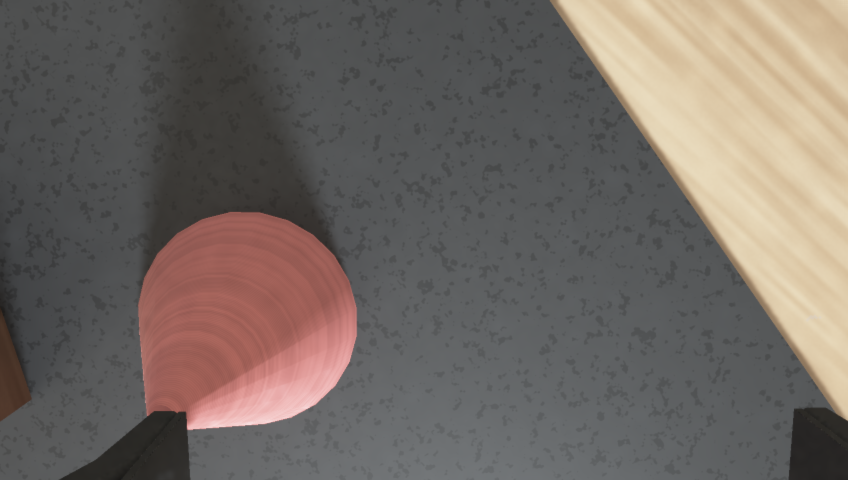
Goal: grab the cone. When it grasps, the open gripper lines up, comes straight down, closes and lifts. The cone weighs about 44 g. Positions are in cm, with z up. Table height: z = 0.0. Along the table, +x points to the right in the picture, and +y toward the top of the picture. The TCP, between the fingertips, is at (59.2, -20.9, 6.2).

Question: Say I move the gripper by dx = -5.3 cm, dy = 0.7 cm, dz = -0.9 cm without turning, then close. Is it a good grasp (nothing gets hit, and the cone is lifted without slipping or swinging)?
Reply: Yes.

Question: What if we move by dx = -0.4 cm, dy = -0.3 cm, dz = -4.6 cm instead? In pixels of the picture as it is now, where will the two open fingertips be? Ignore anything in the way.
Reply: (236, 381) and (669, 379)
